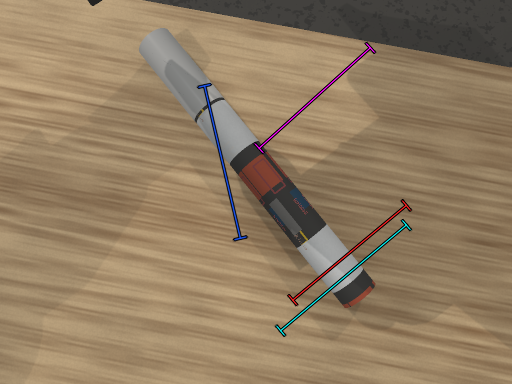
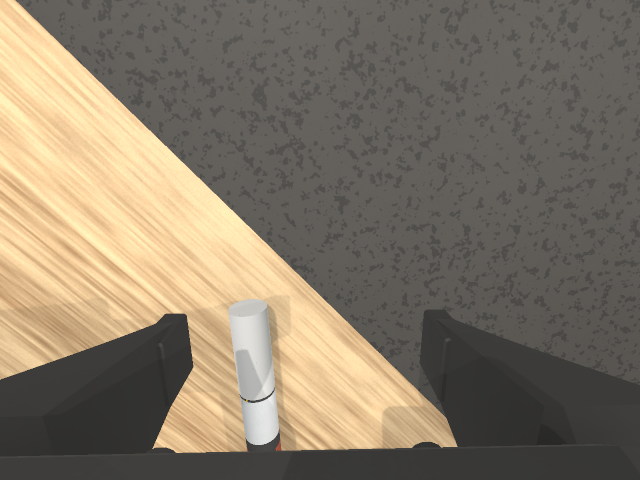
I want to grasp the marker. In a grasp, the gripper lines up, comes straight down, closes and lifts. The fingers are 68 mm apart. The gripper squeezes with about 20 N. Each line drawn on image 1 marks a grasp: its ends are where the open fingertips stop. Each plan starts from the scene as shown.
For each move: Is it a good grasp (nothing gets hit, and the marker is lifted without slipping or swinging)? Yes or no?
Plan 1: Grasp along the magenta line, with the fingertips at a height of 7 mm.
No
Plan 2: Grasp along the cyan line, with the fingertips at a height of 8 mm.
Yes
